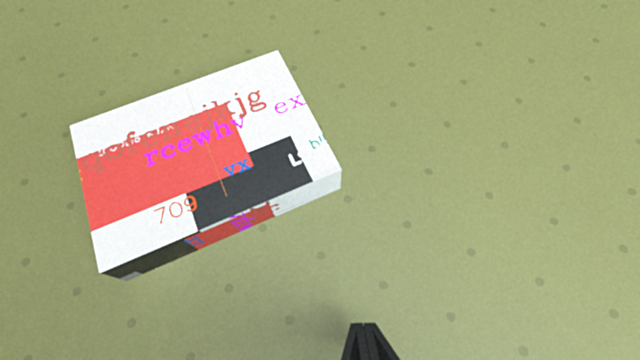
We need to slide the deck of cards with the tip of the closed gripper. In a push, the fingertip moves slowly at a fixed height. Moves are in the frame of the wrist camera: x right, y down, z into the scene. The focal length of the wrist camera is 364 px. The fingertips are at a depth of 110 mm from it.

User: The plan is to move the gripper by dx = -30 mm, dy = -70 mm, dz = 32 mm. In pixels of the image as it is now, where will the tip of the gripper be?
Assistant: (277, 127)

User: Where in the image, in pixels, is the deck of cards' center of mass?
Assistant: (207, 157)

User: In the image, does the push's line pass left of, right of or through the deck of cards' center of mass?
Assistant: Right of it

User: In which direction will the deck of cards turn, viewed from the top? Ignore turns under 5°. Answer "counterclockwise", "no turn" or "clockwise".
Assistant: counterclockwise
